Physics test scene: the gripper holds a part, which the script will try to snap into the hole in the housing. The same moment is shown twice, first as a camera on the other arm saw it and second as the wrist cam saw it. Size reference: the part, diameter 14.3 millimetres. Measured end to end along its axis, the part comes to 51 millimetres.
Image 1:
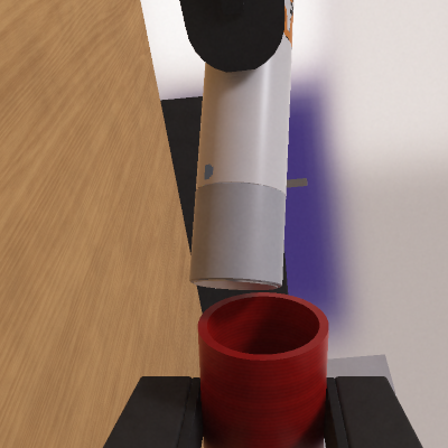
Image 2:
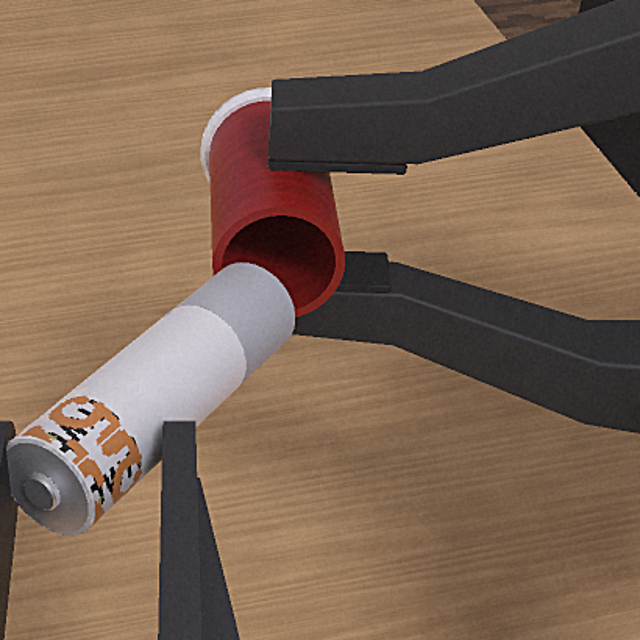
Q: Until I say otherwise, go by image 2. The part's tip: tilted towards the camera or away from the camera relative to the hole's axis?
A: away
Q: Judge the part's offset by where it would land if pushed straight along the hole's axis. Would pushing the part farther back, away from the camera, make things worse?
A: Yes
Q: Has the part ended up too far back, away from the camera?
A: Yes
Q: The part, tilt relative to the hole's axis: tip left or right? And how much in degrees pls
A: right, 32.0°
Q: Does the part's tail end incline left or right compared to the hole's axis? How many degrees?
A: left, 32.0°
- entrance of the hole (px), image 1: (263, 322)
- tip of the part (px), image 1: (235, 285)
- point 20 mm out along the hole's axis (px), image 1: (263, 196)
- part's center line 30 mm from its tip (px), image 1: (246, 103)
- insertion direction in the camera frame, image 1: [0.00, 0.93, 0.36]
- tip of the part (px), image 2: (254, 306)
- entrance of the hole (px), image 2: (278, 265)
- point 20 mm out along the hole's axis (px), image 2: (287, 345)
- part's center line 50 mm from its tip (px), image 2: (45, 488)
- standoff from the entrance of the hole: 0.43 cm
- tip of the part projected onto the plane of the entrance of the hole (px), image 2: (252, 289)
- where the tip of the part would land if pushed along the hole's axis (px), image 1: (236, 310)
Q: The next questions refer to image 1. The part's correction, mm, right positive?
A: 4.1 mm
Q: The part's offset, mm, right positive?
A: -4.1 mm
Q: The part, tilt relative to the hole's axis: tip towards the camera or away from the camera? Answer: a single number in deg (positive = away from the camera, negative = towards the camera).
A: -32.6
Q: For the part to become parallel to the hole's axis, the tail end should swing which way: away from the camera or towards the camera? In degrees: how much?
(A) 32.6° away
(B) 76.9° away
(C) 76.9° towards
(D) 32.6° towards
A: D
